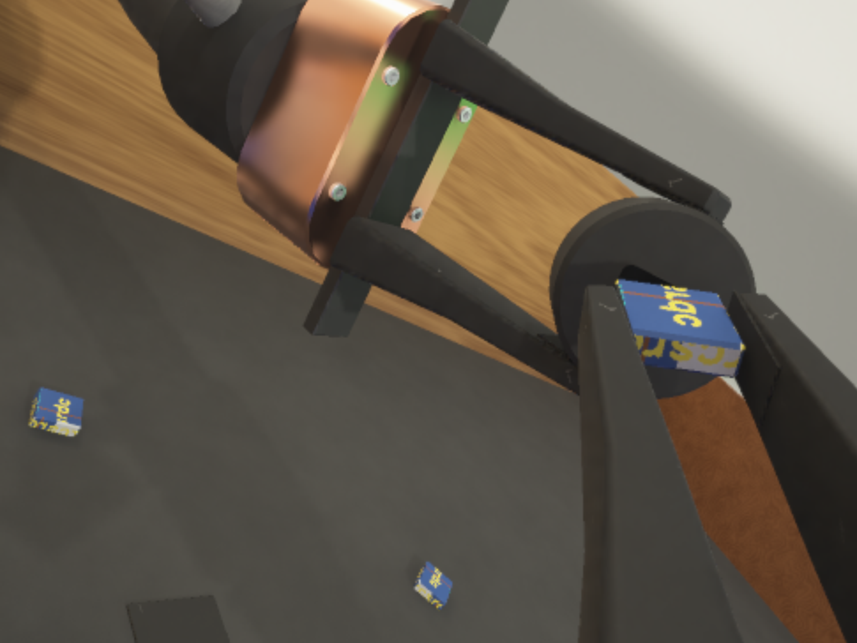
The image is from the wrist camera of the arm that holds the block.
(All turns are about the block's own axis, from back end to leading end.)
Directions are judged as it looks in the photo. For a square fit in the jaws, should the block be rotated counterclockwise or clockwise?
counterclockwise
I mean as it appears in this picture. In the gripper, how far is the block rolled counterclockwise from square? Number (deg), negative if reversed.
-3.2
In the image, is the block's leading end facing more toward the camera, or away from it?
away
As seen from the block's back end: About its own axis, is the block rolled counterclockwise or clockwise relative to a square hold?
clockwise
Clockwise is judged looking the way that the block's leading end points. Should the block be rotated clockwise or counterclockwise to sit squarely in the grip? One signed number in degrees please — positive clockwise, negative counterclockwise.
-3.2
